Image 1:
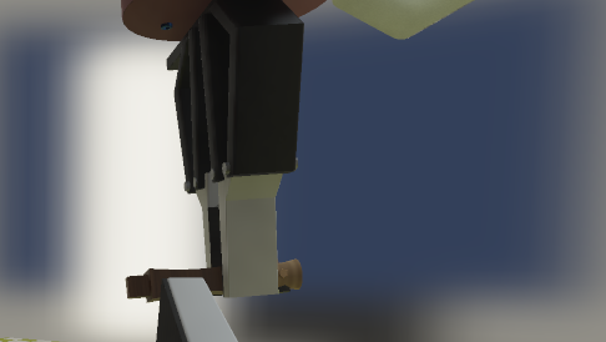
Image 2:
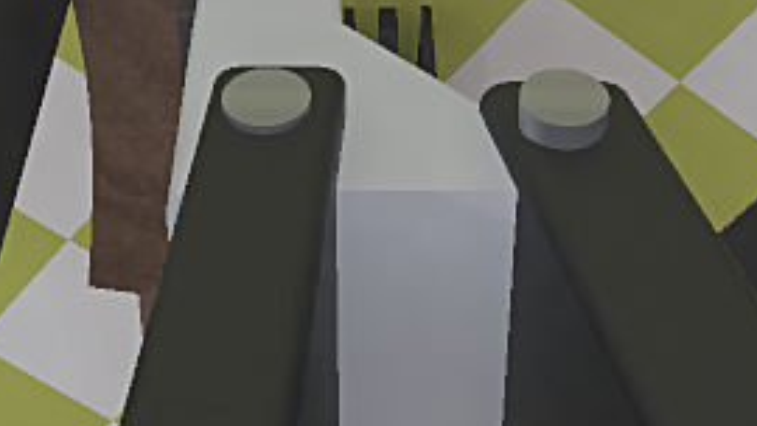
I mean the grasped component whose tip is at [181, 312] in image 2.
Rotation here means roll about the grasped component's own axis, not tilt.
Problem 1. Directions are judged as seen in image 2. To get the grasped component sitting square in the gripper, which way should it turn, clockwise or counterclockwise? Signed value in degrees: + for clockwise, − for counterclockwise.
-11

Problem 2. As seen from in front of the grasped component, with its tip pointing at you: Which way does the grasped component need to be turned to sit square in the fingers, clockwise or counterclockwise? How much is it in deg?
clockwise, 11°
